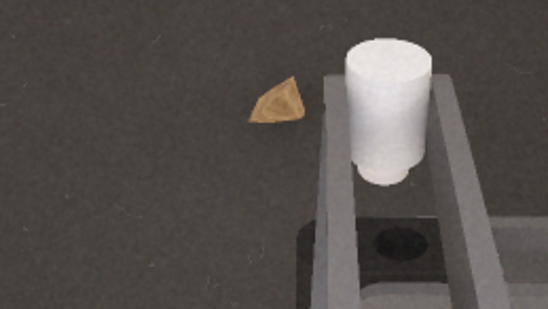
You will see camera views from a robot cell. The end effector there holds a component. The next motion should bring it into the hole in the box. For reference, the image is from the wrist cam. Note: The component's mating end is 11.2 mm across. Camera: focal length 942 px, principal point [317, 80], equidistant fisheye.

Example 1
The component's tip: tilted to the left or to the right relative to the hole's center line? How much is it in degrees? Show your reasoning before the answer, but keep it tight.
Tip at [383, 170]
20 mm back along its center line: [387, 93]
If it were straight, that would be at [387, 90]
The difference has a component of 0.7 px to the right
At about 4.78 px/mm, that's 0.7 / 4.78 = 0.1 mm
Its back end leans asin(0.1 / 20) = 0° that way
=> 0 degrees
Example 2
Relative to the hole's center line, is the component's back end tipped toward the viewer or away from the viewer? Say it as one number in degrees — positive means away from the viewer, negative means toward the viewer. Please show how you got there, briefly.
If it were straight, the component would be seen about 57° from end-on
It's seen about 53° from end-on
Its back end leans 57 - 53 = 4° toward the viewer, so its tip points away from the viewer
=> -4
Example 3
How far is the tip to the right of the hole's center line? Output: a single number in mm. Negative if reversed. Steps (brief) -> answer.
Tip at [383, 170], hole at [400, 243]
Gap along the axis ≈ 18.9 mm
Pushed straight in, it lands at [379, 238]
Its miss has a component of 21.3 px to the left
Scale that way ≈ 4.34 px/mm
Offset = 21.3 / 4.34 = 4.9 mm
=> -4.9
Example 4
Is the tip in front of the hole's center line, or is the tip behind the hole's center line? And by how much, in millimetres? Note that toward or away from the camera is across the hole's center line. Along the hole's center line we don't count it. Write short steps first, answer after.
Tip at [383, 170], hole at [400, 243]
Gap along the axis ≈ 18.9 mm
Pushed straight in, it lands at [379, 238]
Its miss has a component of 4.4 px away from the viewer
Scale that way ≈ 2.63 px/mm
Offset = 4.4 / 2.63 = 1.7 mm
=> Behind, 1.7 mm
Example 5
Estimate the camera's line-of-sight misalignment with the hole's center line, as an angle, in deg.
52 degrees
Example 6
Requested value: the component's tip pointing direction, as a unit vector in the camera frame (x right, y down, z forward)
[-0.01, 0.85, 0.52]
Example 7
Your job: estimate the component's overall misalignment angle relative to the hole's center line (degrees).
4 degrees
